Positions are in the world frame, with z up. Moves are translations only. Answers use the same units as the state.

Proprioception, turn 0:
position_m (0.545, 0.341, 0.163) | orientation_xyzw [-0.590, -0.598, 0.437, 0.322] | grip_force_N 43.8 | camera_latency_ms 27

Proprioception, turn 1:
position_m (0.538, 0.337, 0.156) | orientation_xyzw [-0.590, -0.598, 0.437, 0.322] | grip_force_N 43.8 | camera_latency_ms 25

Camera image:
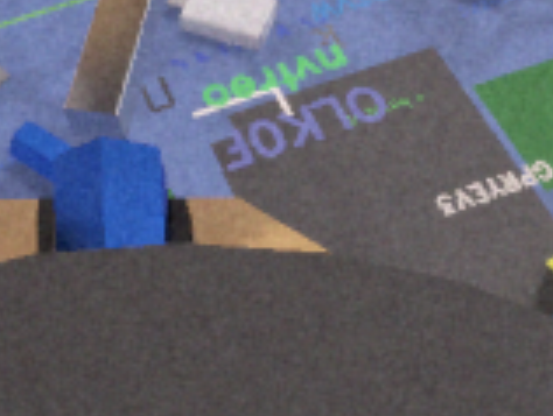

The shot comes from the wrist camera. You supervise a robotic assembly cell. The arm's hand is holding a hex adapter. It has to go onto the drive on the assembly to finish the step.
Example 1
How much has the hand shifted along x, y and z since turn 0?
(-0.007, -0.004, -0.007)
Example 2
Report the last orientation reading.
[-0.590, -0.598, 0.437, 0.322]
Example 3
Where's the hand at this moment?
(0.538, 0.337, 0.156)
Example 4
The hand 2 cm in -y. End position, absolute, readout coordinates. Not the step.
(0.538, 0.317, 0.156)
